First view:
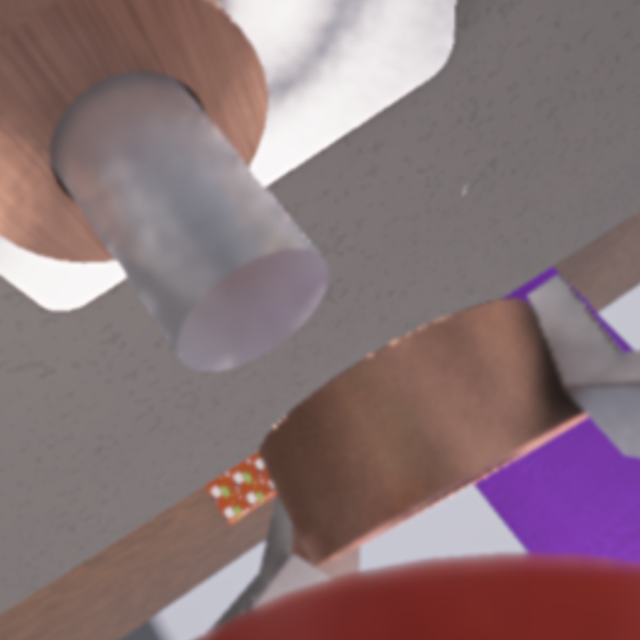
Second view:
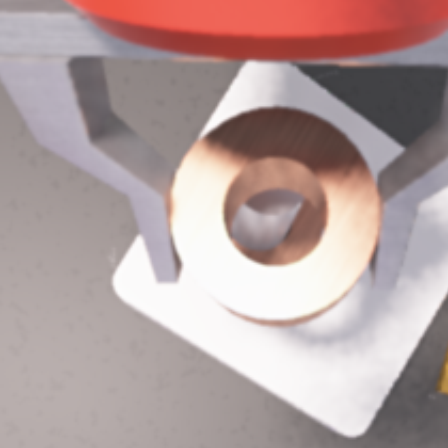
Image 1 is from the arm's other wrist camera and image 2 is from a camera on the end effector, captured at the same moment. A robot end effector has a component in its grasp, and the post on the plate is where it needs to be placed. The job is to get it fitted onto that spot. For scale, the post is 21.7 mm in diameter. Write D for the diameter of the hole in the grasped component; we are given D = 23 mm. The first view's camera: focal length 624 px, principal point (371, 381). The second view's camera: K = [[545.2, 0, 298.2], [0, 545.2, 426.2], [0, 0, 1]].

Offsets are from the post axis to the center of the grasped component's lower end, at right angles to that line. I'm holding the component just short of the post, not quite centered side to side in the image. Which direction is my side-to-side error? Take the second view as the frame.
Rightward.
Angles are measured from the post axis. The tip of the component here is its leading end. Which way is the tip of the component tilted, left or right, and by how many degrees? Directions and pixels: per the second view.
Right, 9 degrees
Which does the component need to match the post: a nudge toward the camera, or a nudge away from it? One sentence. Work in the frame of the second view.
It needs a nudge away from the camera.
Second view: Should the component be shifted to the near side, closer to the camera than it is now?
No
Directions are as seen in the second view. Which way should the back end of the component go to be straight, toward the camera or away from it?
Away from the camera, by 3°.
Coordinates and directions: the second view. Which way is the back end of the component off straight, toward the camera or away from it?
Toward the camera, by 3°.
